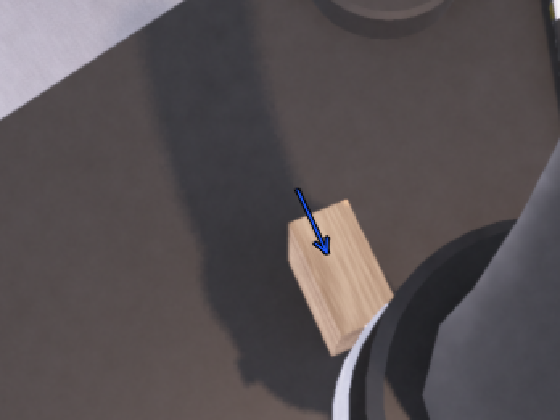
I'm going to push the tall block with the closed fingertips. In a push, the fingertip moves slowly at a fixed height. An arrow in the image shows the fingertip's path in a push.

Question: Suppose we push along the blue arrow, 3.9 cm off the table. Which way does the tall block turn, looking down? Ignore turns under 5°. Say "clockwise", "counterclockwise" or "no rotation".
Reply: no rotation
